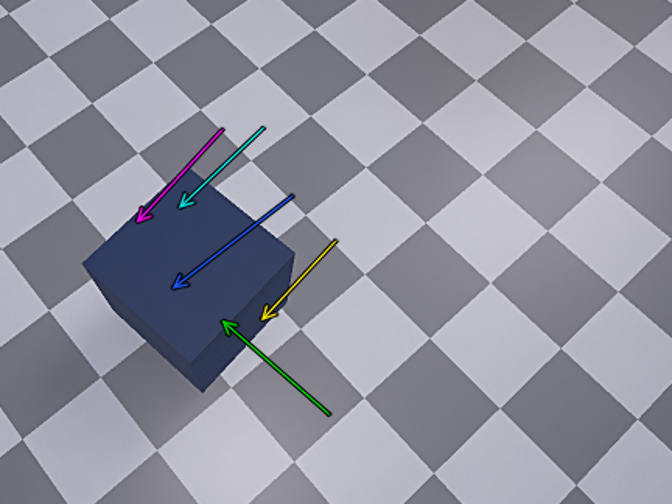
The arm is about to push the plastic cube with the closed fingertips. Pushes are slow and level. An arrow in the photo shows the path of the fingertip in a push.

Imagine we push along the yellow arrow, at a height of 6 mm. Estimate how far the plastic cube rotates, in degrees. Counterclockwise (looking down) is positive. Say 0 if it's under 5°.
-34
